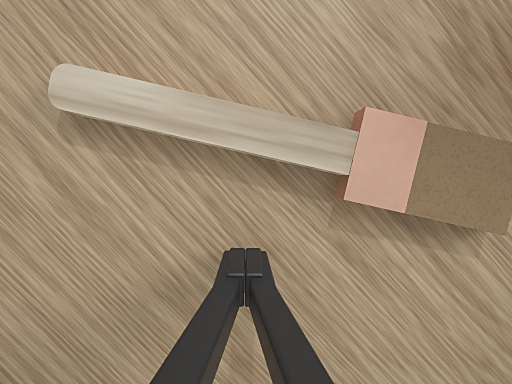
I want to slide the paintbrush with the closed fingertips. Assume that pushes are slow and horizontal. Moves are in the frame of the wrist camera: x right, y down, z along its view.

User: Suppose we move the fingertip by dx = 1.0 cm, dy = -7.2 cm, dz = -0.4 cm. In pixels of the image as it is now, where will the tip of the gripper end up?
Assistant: [267, 93]

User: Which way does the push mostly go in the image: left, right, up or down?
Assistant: up

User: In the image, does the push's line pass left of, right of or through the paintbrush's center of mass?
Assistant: Left of it

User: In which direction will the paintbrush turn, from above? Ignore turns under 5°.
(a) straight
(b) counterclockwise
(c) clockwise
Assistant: c
